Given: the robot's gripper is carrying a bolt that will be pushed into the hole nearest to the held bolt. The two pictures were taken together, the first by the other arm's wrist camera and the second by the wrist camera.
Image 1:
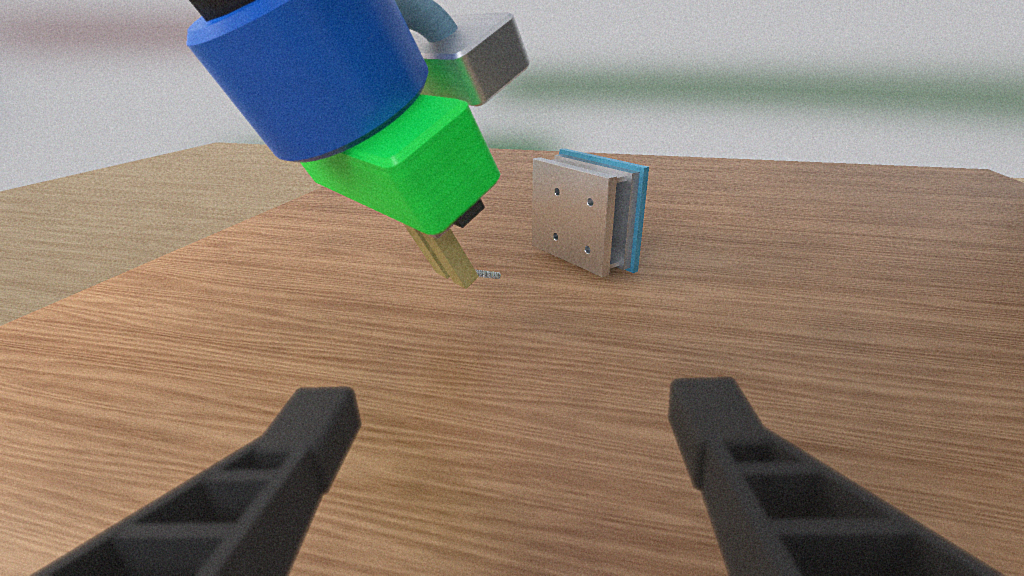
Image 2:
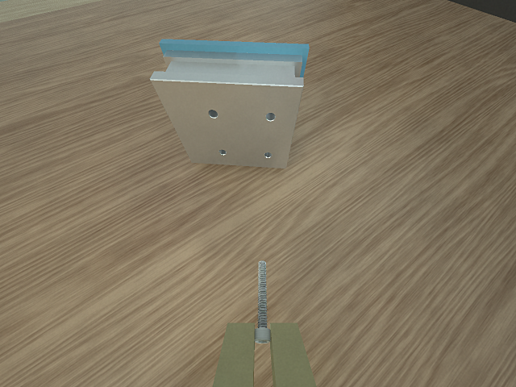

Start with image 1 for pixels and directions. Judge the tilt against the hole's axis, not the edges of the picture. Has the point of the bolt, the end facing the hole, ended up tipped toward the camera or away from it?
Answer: Away from it
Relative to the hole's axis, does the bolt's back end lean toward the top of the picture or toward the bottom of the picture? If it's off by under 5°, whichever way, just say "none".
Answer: Up
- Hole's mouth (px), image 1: [587, 249]
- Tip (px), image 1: [498, 275]
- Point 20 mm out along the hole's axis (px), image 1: [563, 256]
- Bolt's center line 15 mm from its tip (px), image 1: [478, 273]
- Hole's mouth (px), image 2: [268, 155]
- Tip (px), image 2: [262, 262]
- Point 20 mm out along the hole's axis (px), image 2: [266, 180]
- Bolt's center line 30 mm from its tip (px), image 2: [262, 336]
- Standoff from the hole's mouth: 69 mm
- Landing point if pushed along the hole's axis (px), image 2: [269, 154]
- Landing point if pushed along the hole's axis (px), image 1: [588, 249]
